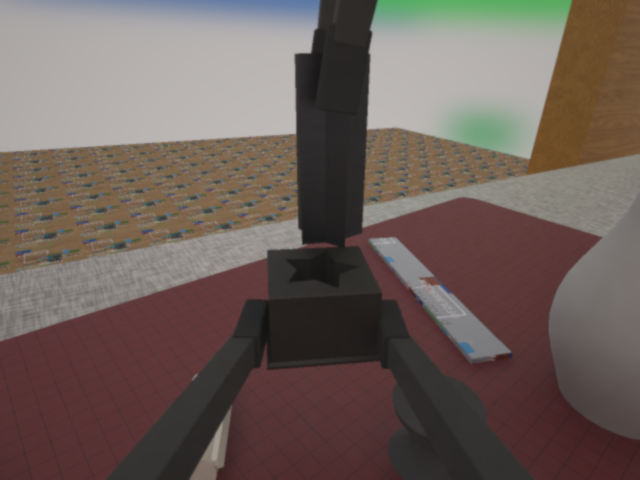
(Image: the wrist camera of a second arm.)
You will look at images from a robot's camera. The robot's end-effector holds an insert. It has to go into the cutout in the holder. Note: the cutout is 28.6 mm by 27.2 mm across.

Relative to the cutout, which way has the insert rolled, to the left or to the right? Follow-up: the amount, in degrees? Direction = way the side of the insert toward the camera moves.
0 degrees
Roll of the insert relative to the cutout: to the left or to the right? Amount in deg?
0 degrees
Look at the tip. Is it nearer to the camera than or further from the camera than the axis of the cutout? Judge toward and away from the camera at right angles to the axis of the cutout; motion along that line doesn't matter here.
further
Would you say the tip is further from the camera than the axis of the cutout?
yes
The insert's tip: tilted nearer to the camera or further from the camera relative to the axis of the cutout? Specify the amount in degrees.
1 degree nearer
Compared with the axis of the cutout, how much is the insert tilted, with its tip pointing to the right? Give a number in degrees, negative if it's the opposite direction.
1
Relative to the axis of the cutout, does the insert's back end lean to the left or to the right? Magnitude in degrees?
1 degree left
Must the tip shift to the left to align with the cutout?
yes
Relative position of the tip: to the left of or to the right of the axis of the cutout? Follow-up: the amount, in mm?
3 mm right
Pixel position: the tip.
[328, 235]
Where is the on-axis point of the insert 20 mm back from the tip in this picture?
[328, 189]
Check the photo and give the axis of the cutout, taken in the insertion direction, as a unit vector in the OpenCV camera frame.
[-0.01, 0.91, 0.42]
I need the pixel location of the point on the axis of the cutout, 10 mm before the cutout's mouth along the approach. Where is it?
[319, 243]
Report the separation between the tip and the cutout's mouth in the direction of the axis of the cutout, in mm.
2
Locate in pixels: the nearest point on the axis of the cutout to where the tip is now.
[319, 264]
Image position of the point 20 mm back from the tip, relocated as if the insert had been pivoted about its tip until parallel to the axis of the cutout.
[329, 189]
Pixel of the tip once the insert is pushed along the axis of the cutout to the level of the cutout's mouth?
[328, 238]
